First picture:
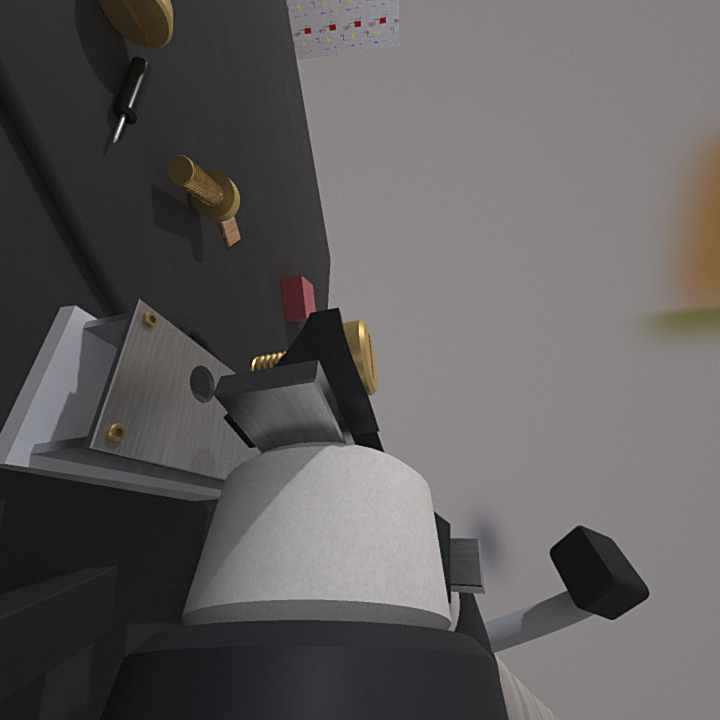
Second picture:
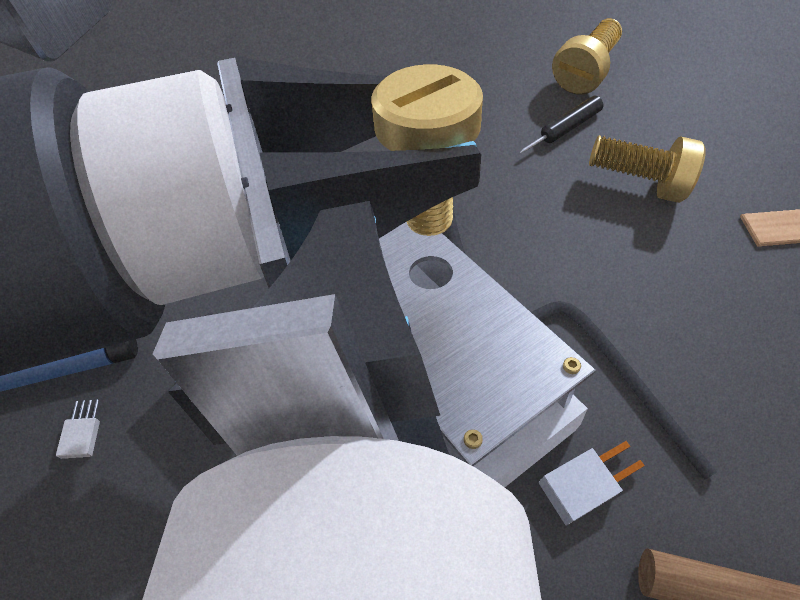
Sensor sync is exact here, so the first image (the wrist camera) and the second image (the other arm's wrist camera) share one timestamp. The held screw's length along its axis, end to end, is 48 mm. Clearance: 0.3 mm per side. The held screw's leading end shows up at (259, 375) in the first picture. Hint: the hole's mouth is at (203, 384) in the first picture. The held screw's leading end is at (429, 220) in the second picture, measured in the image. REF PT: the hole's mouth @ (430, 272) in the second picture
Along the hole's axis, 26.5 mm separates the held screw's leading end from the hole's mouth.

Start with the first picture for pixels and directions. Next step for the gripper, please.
It's lined up and straight, so guide it straight in.
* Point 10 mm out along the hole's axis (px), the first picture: (223, 380)
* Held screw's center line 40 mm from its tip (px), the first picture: (351, 359)
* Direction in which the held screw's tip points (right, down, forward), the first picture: [-0.98, 0.16, 0.15]
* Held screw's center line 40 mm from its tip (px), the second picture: (427, 117)
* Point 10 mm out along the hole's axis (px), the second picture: (430, 253)
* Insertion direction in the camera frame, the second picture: [0.05, 0.63, 0.78]
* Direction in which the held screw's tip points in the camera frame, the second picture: [0.05, 0.63, 0.78]
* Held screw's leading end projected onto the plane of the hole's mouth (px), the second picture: (430, 272)
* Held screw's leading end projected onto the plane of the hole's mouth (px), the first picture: (202, 384)
